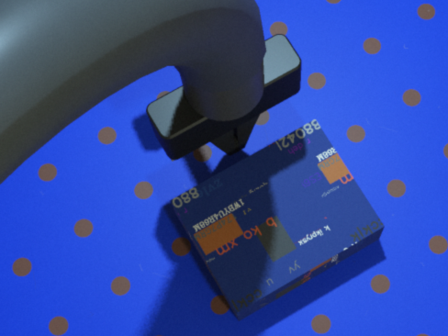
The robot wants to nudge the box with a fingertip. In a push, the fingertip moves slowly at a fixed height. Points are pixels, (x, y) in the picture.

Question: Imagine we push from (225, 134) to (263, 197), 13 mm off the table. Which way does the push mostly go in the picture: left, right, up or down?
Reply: down

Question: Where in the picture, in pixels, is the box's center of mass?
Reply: (277, 220)

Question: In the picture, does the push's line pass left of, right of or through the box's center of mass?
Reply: Through it

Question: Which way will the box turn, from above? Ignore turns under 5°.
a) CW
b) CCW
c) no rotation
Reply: c
